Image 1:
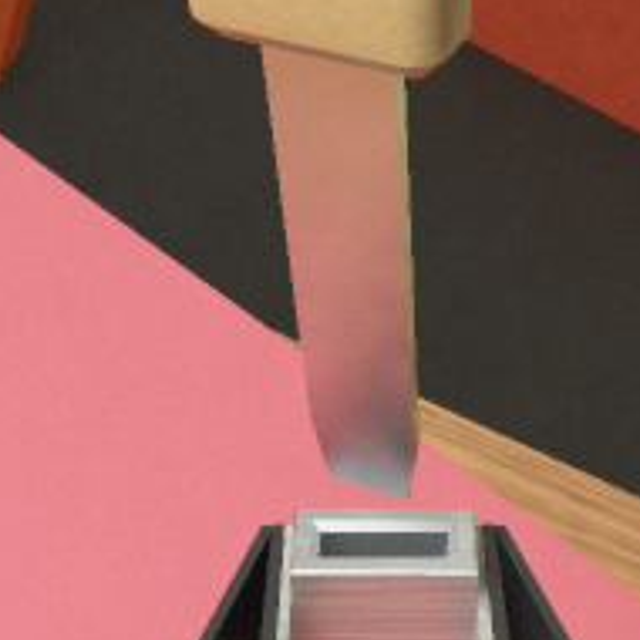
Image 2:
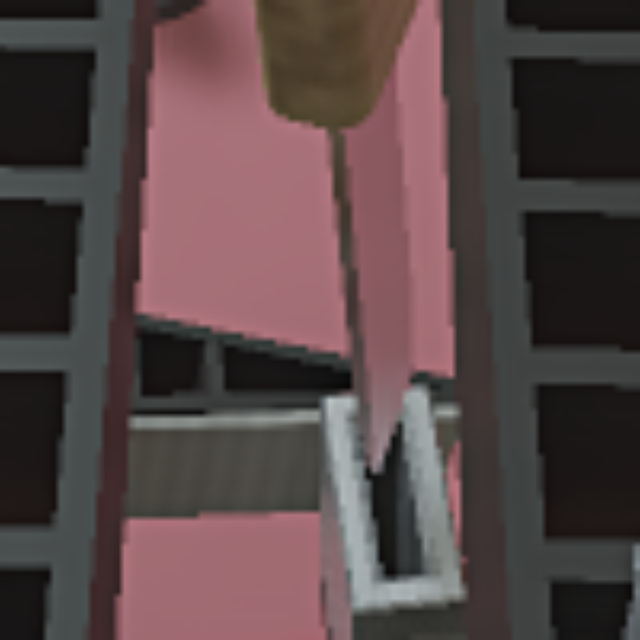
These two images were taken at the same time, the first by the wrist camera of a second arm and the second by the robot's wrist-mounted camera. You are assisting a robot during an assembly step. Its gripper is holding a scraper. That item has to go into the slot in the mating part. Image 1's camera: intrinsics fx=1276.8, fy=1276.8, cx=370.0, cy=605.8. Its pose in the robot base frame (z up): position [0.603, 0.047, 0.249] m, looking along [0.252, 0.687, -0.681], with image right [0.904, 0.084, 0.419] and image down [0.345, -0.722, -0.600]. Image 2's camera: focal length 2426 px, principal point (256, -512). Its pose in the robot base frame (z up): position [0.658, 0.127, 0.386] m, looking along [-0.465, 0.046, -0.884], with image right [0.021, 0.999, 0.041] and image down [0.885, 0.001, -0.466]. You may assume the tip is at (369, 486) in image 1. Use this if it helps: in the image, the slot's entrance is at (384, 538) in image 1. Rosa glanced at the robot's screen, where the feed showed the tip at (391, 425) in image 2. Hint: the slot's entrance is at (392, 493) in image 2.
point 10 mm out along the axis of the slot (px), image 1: (384, 471)
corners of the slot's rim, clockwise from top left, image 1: (319, 525), (448, 526), (449, 552), (318, 551)
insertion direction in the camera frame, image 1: [0.00, 0.66, 0.75]
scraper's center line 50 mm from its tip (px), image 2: (355, 21)
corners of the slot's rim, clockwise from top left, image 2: (358, 421), (401, 416), (428, 568), (382, 573)
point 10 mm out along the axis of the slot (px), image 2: (394, 429)
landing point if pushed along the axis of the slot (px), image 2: (389, 475)
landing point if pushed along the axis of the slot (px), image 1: (369, 538)
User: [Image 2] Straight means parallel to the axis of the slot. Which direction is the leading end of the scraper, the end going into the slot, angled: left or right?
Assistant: right
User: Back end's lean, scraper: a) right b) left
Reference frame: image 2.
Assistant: b
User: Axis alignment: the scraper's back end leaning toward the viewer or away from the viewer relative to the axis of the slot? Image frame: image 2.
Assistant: away
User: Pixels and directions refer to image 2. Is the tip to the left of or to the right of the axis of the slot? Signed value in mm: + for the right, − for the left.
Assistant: 0
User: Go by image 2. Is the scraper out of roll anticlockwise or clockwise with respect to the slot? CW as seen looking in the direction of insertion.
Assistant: clockwise
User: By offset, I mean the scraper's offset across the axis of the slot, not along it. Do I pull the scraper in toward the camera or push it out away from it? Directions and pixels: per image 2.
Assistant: Pull it in toward the camera, 2 mm.
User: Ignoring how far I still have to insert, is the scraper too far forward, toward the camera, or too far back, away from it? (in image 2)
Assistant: It's too far back.
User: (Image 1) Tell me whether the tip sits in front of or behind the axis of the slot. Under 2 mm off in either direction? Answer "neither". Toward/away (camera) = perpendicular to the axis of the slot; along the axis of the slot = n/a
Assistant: neither
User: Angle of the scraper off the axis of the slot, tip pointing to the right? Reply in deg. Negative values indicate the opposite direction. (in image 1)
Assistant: 3
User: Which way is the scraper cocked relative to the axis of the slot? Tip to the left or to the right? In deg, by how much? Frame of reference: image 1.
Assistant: right, 3°
